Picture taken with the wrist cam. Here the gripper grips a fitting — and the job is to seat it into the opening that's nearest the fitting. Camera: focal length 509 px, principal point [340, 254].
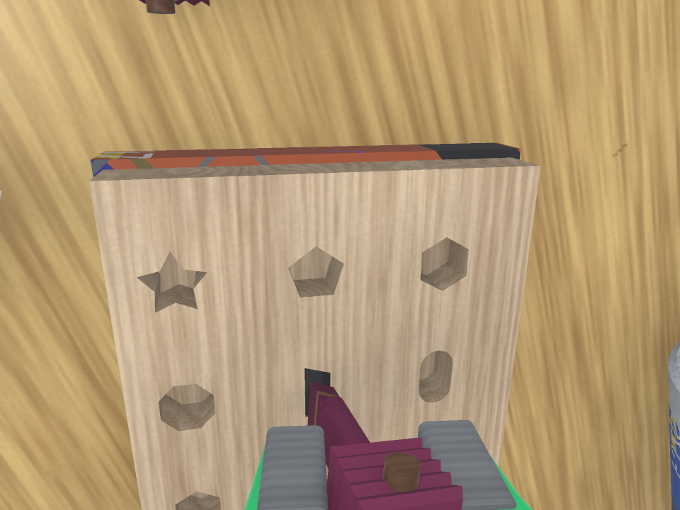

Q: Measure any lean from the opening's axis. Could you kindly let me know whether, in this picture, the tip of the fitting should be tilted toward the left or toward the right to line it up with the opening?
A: The tip should be tilted toward the right.
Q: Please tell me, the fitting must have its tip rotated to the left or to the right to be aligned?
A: To the right.
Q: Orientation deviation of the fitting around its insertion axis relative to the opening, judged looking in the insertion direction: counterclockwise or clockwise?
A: clockwise
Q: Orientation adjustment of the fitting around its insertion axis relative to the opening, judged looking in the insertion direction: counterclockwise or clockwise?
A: counterclockwise
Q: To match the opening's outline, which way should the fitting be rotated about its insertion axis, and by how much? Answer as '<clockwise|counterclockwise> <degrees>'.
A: counterclockwise 7
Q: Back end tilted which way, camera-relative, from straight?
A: Toward the camera.
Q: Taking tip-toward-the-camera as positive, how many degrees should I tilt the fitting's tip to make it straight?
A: 4 degrees
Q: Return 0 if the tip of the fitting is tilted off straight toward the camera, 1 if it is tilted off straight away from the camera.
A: 1
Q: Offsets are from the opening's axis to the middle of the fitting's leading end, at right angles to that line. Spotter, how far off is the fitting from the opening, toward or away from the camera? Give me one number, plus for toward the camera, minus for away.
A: -2 mm
